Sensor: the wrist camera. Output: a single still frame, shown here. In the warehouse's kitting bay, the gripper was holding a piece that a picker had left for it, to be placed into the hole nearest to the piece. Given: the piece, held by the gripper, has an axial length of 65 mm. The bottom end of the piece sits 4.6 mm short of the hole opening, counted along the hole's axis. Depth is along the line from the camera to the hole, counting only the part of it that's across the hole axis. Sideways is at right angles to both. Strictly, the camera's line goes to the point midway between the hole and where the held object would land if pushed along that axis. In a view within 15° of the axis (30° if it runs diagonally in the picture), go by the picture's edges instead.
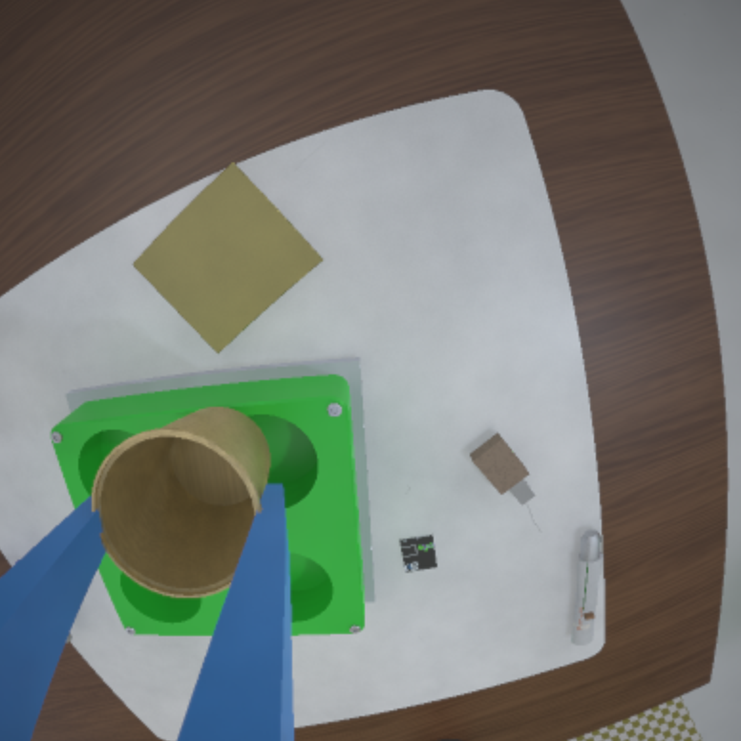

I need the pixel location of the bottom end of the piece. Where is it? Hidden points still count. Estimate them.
(218, 458)

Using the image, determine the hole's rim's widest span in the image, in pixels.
107

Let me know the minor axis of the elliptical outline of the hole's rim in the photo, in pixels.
94

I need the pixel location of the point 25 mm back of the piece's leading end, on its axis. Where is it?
(204, 477)

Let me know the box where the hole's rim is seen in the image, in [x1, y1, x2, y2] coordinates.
[212, 414, 318, 510]

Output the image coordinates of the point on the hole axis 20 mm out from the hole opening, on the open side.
(256, 487)

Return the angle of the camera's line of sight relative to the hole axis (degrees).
28

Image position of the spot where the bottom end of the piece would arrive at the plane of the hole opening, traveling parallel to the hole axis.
(221, 453)

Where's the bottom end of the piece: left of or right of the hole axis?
Left

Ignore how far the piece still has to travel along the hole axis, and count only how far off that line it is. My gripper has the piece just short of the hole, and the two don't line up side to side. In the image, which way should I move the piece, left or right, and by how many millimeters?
Right, 19 mm

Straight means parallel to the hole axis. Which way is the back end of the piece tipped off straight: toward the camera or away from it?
The back end is tipped toward the camera.
